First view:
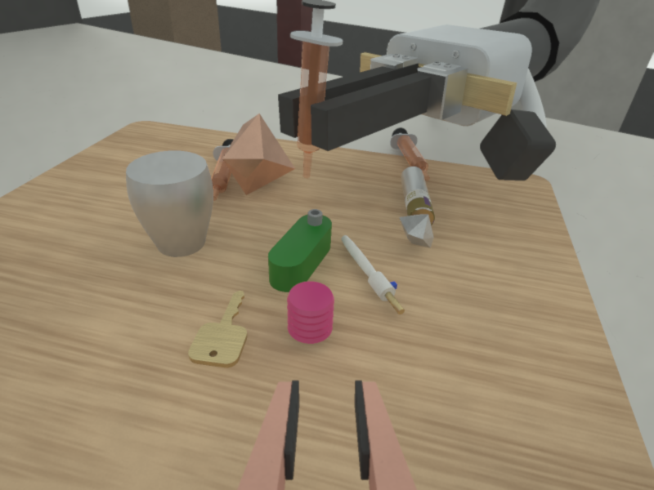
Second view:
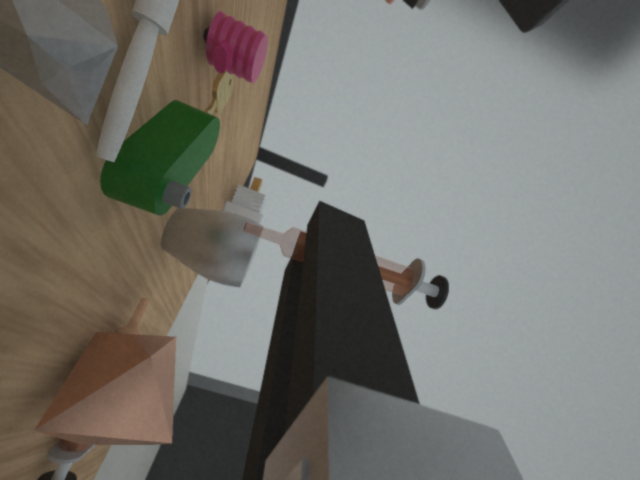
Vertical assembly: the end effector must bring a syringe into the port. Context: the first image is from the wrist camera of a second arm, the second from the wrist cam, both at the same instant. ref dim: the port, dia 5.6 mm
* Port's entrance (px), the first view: [315, 212]
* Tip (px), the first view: [306, 176]
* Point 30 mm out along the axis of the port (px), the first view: [316, 169]
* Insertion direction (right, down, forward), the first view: [-0.04, 0.81, 0.59]
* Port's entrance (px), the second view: [186, 198]
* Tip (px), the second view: [245, 226]
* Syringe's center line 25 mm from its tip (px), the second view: [300, 245]
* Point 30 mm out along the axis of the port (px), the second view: [259, 225]
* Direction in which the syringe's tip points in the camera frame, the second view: [-0.94, -0.33, -0.12]
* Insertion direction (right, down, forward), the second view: [-0.92, -0.36, -0.16]
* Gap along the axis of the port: 24.4 mm
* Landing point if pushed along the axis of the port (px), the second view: [188, 205]
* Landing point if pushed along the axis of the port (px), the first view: [306, 211]

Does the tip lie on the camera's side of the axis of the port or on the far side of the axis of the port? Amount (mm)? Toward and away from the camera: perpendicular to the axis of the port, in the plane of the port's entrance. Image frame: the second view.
5.3 mm to the far side

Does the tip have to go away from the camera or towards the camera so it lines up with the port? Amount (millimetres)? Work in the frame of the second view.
5.3 mm towards

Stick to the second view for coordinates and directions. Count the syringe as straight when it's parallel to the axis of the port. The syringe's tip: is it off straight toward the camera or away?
Away, by 3°.

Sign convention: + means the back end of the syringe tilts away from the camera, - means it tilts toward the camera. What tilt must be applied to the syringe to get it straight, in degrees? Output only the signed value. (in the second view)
+3

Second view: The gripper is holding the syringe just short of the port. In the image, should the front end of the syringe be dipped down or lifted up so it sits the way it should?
up

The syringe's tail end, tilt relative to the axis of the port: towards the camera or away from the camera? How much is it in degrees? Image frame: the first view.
1° towards

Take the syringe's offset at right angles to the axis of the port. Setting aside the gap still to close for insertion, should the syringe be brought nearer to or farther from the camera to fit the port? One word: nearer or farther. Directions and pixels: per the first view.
nearer
